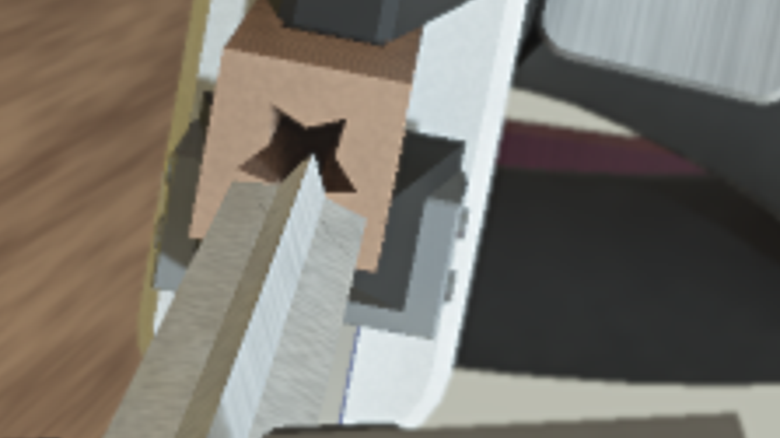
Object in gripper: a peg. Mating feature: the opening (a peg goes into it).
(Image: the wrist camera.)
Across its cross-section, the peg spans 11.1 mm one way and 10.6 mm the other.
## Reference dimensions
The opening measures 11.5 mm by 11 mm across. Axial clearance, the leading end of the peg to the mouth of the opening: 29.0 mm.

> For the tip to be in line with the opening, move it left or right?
left

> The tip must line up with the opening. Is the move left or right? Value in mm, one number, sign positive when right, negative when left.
-2

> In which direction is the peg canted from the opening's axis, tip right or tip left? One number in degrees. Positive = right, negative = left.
0

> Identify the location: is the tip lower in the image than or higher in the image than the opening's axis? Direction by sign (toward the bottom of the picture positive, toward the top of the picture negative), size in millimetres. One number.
-2

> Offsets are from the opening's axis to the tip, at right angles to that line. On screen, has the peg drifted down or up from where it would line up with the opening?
Up

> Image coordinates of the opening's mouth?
(300, 161)

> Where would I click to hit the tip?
(294, 219)

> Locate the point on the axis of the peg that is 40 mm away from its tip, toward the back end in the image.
(232, 389)

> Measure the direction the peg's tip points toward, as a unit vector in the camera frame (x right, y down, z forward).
[-0.03, -0.19, 0.98]
